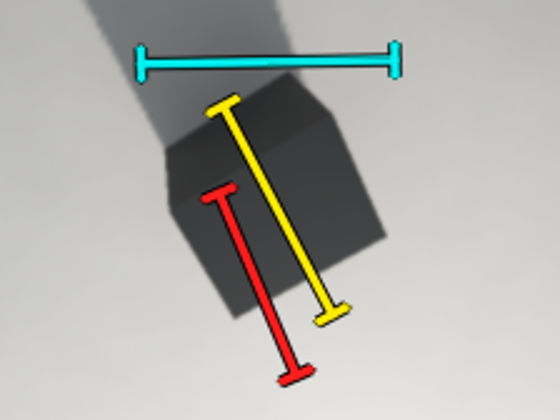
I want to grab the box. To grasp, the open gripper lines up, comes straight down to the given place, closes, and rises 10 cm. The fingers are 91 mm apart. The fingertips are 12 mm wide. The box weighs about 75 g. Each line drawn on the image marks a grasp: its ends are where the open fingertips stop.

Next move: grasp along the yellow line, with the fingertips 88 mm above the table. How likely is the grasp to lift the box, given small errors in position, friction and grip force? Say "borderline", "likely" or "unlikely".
likely
